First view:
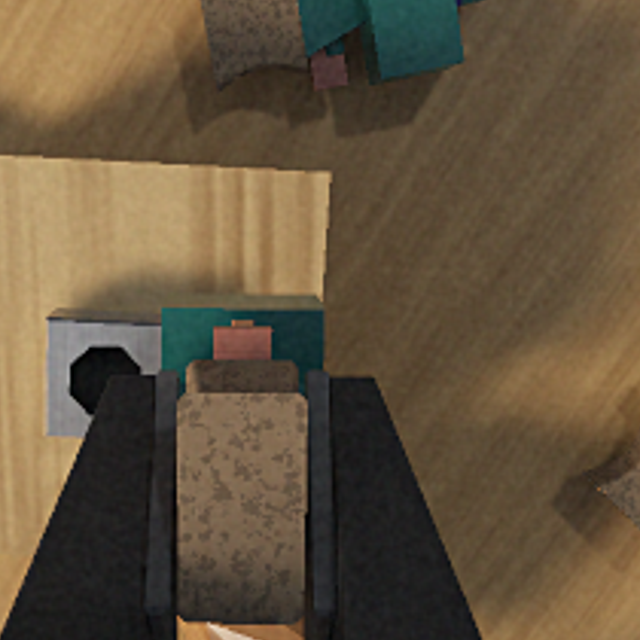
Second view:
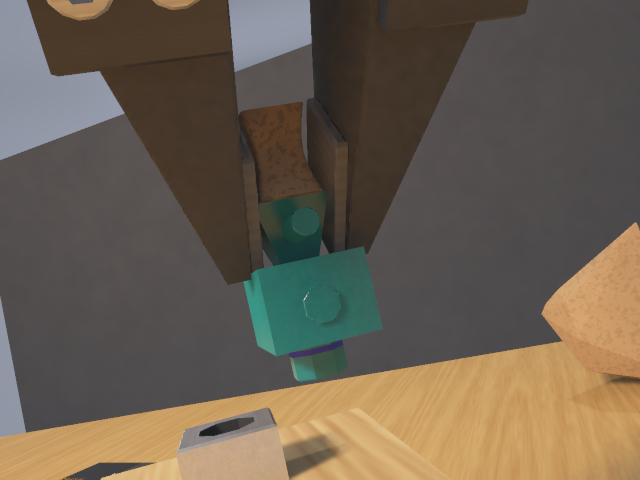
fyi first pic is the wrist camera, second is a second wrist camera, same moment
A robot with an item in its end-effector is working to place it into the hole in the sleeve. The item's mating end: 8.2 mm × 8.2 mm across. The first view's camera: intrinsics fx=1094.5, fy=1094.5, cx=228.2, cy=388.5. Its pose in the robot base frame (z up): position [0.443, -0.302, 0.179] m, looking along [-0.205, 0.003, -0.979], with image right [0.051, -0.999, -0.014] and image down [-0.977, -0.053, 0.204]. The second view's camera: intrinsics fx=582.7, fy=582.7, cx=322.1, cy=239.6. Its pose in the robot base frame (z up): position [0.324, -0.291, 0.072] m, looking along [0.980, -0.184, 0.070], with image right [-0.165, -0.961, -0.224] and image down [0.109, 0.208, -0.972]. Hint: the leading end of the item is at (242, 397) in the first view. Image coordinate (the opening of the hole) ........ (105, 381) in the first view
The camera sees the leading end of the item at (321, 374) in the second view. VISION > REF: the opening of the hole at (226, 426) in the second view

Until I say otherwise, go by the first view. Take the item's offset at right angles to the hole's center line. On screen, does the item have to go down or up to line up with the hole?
Up
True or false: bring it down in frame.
False
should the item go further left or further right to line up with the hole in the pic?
further left
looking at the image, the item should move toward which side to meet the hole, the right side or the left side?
the left side
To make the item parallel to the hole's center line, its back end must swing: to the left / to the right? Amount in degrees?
0.0°
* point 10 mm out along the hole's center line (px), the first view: (94, 399)
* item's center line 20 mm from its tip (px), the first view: (241, 441)
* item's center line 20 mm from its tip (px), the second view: (293, 251)
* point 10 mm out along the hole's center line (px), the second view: (213, 362)
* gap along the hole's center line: 0.4 cm
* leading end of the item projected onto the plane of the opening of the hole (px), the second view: (327, 399)
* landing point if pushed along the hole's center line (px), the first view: (242, 389)
